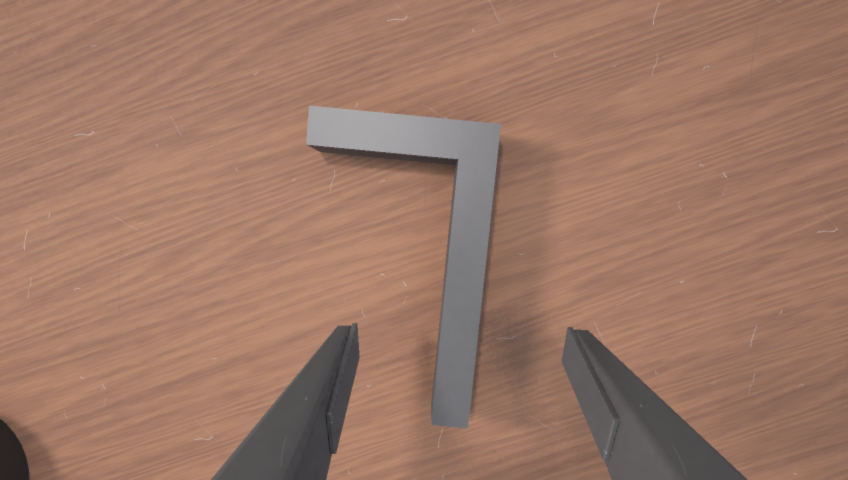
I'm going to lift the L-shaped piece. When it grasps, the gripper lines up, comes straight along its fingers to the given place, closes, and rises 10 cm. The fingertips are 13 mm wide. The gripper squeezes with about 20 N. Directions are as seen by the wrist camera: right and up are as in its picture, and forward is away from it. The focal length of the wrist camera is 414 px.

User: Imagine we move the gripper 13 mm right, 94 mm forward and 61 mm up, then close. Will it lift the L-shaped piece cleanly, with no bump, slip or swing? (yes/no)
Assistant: yes

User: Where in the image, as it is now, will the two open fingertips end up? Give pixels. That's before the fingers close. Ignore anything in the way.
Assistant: (409, 186) and (528, 187)

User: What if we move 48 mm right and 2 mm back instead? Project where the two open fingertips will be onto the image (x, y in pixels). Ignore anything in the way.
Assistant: (512, 341) and (722, 345)

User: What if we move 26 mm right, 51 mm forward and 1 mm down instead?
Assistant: (436, 314) and (583, 316)

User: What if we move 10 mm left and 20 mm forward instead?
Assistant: (339, 326) and (517, 330)
